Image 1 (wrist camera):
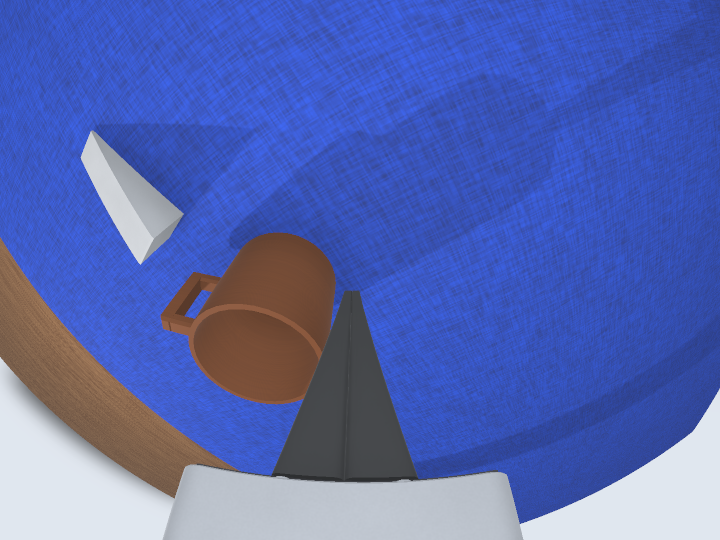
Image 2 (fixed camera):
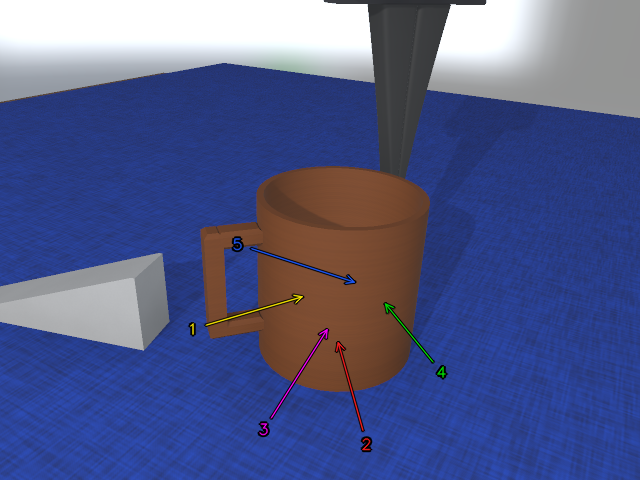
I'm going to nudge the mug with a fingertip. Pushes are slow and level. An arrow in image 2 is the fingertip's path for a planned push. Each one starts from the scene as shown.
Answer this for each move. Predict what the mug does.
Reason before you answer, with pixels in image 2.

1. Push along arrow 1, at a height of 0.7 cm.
Center of mass: (327, 284)
Path: (205, 325) to (302, 296)
Looking along the push, its line passes 3.7 cm left of the center of mass.
Pushing on the left turns it clockwise.
Answer: It slides, and turns clockwise by about 30° (seen from above).

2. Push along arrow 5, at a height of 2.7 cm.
Center of mass: (327, 284)
Path: (251, 248) to (354, 282)
Looking along the push, its line passes 2.7 cm left of the center of mass.
Pushing on the left turns it clockwise.
Answer: It slides, and turns clockwise by about 30° (seen from above).
